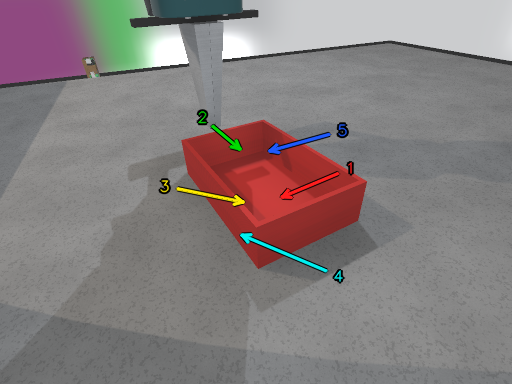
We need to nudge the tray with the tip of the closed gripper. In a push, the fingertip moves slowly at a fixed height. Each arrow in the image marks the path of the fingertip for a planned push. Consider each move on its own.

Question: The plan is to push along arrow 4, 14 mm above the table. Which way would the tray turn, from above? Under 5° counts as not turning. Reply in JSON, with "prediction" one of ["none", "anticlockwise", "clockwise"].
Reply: {"prediction": "clockwise"}

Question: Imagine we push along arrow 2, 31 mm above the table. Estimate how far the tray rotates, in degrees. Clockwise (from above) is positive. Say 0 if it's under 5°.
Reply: 0
